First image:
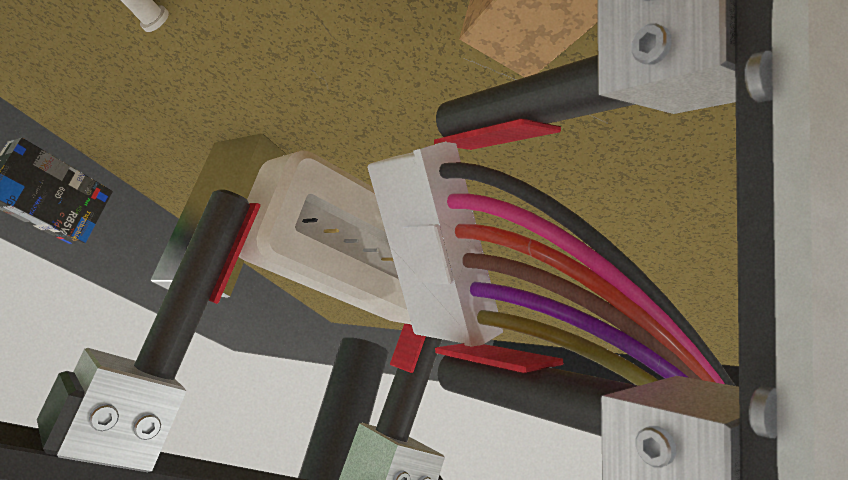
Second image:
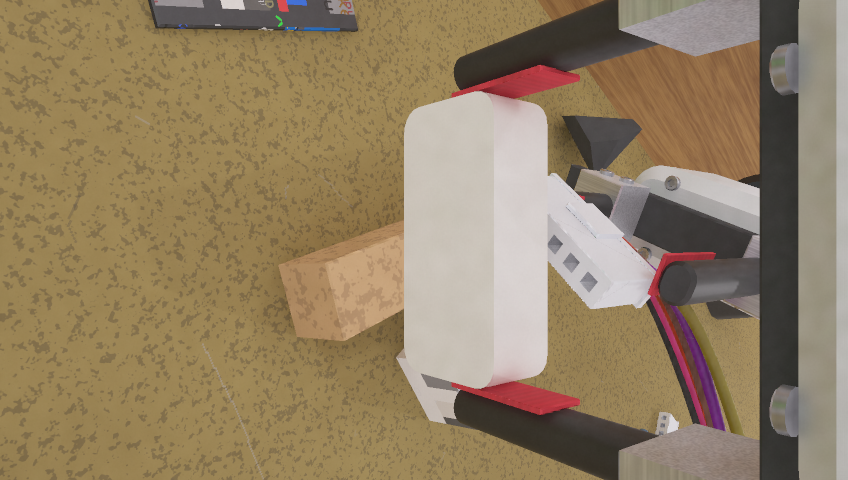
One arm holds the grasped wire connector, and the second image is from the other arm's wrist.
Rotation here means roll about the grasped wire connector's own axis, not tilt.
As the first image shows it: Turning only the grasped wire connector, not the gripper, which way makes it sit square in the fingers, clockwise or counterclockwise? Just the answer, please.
clockwise

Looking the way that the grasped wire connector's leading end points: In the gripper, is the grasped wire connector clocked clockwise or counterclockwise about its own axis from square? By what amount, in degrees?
counterclockwise, 18 deg
